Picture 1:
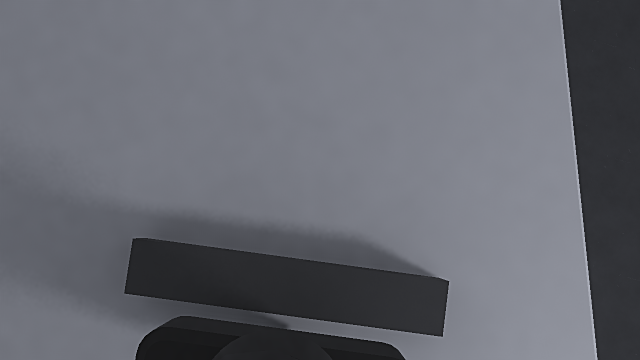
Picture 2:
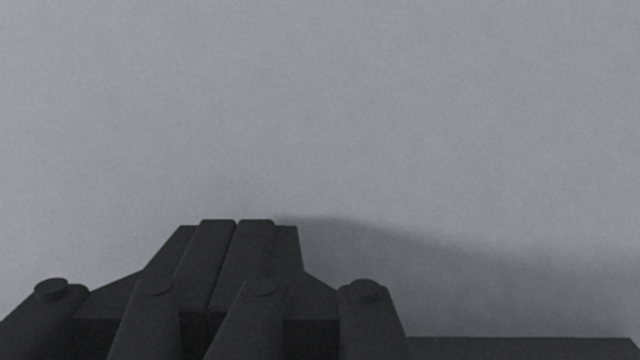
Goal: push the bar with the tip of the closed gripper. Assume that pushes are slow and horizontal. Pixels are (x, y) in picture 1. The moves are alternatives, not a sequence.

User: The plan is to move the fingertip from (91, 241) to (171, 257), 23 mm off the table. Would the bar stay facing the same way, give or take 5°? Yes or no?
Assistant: Yes

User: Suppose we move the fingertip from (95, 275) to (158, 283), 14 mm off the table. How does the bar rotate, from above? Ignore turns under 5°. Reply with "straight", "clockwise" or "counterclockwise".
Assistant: straight

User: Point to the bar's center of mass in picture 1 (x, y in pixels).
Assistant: (288, 285)
